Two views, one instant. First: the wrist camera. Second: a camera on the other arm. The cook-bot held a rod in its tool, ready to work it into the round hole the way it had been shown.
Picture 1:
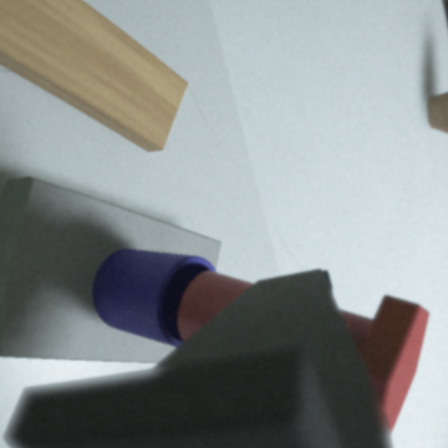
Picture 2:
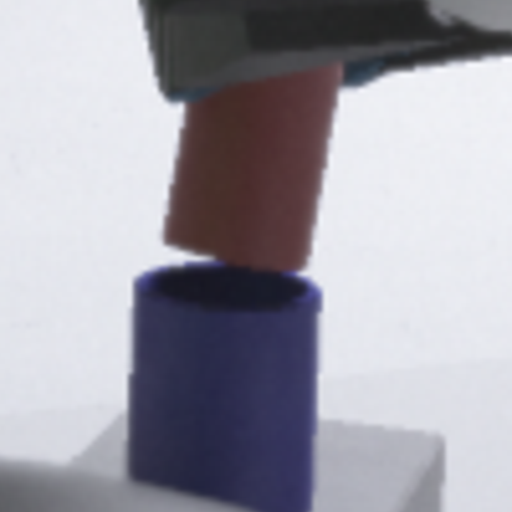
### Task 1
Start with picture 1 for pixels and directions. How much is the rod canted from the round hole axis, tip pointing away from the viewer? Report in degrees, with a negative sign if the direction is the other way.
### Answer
-7
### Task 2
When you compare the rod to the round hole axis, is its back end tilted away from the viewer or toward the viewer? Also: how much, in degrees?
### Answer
away, 7 deg
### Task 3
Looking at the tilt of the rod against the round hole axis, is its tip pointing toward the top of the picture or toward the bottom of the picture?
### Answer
up
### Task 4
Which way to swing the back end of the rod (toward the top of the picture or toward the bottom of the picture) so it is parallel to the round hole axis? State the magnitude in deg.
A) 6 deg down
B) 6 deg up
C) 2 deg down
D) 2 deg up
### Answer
B
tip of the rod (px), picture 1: (203, 308)
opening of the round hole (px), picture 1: (192, 302)
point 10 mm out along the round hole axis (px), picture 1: (223, 309)
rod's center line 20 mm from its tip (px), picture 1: (276, 333)
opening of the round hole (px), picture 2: (227, 284)
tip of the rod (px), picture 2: (234, 253)
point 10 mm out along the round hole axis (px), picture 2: (230, 202)
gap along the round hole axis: 3.9 mm
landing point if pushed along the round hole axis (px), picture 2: (233, 285)
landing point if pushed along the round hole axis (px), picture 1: (191, 305)
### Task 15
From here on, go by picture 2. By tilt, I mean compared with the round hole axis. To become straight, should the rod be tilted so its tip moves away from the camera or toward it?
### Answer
It should be tilted so its tip moves away from the camera.
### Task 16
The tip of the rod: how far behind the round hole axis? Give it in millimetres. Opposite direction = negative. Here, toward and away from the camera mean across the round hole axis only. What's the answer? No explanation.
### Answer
-0.3
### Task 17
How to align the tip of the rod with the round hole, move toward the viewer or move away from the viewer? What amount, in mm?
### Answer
away, 0.3 mm
